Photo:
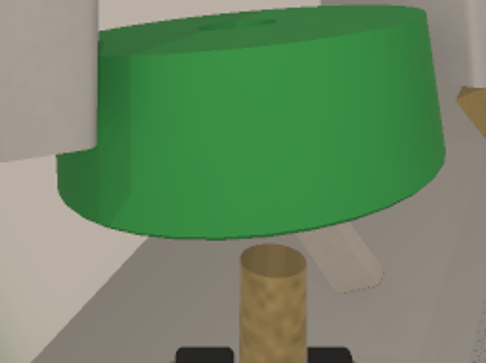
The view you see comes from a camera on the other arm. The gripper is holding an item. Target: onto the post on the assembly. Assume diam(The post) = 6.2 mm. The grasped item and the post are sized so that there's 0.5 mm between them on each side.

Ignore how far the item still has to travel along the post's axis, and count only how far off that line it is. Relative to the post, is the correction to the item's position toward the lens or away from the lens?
Away from the lens
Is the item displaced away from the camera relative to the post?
No
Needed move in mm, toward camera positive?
-4.3 mm
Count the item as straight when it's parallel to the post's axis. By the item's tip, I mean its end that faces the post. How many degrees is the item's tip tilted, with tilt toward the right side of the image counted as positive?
6.6°
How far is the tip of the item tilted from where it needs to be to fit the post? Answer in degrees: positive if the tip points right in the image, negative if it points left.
+6.6°
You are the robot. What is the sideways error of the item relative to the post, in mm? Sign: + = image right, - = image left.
-2.3 mm
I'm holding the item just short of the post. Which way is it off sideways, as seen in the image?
Left.
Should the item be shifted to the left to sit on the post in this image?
No
